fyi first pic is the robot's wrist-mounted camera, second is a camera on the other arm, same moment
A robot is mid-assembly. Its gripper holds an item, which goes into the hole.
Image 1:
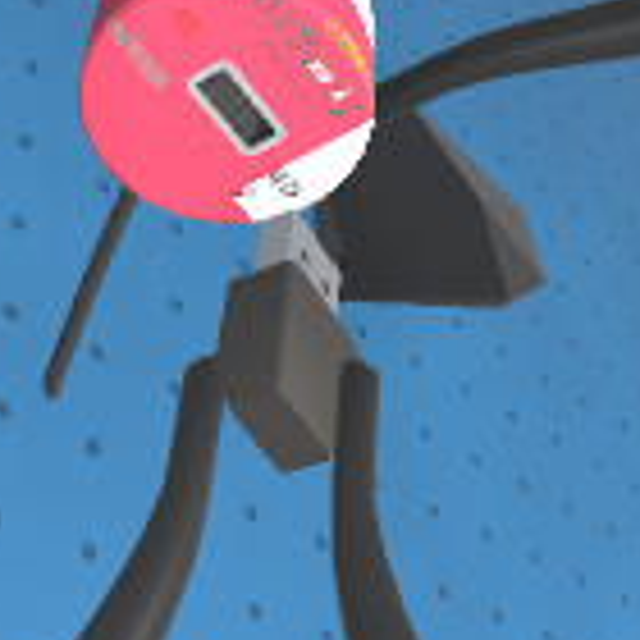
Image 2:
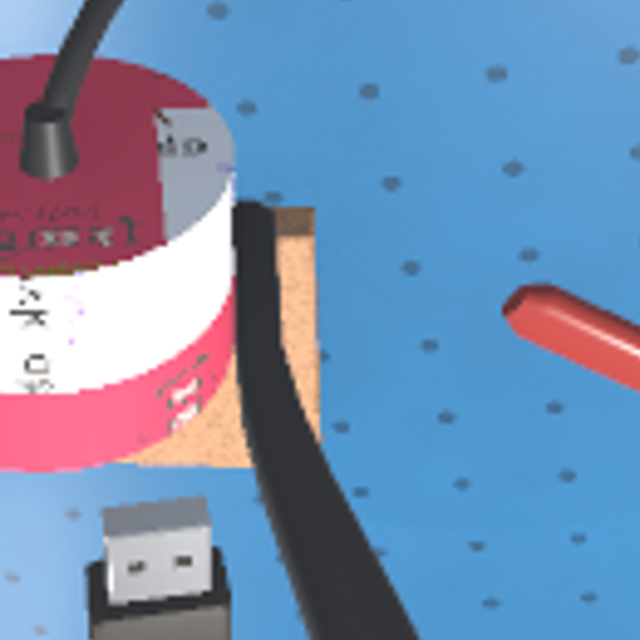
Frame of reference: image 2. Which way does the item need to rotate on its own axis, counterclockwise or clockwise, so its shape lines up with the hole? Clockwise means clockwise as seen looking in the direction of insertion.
counterclockwise
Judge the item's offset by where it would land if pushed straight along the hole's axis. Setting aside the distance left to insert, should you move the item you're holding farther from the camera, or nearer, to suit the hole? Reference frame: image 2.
Farther
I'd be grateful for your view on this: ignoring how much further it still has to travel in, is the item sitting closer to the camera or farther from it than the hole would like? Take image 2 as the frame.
closer
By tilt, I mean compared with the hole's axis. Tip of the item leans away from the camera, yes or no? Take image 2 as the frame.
No
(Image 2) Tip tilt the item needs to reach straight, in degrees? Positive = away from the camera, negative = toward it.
+3.6°
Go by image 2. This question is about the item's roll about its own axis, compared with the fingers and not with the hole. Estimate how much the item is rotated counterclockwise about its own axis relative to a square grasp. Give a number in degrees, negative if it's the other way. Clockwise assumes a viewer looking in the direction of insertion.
+26.3
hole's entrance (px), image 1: [237, 109]
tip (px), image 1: [302, 246]
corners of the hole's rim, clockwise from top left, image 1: [194, 84], [224, 67], [278, 133], [249, 149]
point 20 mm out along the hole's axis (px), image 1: [227, 201]
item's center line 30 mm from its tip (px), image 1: [281, 433]
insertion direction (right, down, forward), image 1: [0.00, -0.61, 0.80]
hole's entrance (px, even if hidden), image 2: [61, 351]
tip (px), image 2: [156, 515]
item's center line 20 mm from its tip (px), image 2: [158, 624]
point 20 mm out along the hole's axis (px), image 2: [69, 482]
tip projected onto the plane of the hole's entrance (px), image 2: [152, 374]
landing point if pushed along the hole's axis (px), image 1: [305, 145]
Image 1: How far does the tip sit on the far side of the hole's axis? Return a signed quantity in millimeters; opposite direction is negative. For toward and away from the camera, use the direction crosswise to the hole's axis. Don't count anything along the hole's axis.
+5
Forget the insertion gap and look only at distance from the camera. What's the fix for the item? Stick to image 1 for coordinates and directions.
Move it toward the camera.
